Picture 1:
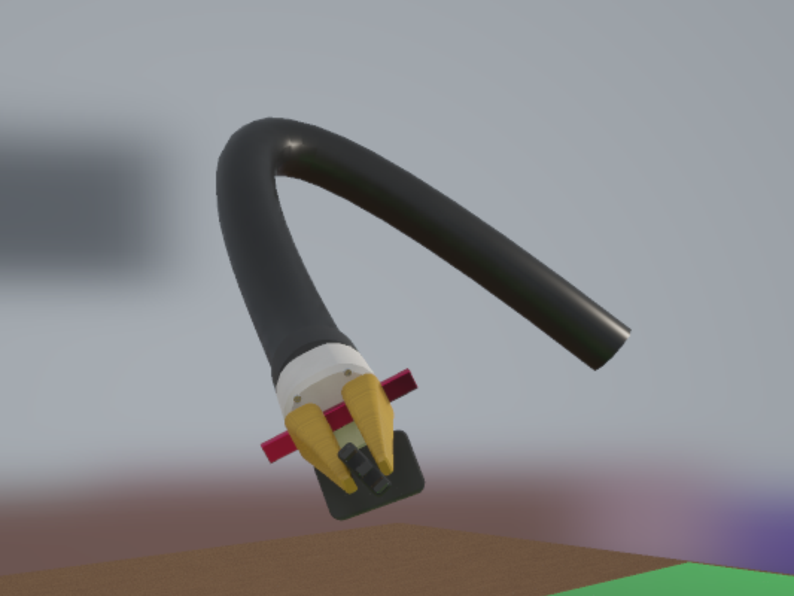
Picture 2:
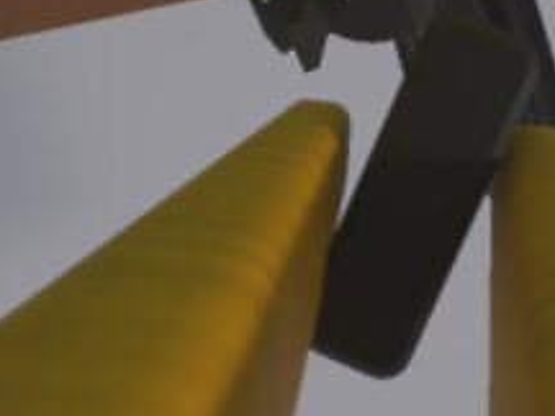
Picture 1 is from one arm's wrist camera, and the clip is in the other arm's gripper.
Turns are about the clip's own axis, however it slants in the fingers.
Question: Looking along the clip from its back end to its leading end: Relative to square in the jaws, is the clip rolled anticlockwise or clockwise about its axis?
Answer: Clockwise

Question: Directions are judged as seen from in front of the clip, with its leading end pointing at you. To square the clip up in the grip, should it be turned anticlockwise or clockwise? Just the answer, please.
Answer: Clockwise

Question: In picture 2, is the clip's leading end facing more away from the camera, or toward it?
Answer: Away

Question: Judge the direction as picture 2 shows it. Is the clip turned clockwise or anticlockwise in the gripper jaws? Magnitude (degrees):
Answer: Clockwise, 17.4°

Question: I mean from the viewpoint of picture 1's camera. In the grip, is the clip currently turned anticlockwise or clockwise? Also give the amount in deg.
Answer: Anticlockwise, 17.4°
